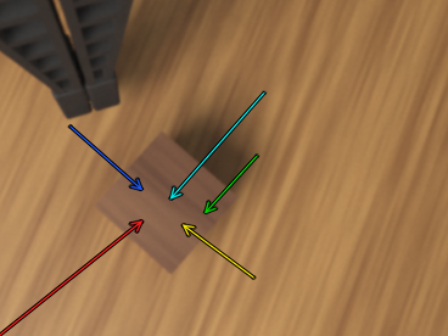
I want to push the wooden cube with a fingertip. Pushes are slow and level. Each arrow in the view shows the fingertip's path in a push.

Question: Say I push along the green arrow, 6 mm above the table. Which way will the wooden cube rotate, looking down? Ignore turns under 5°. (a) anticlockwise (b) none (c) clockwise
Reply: c
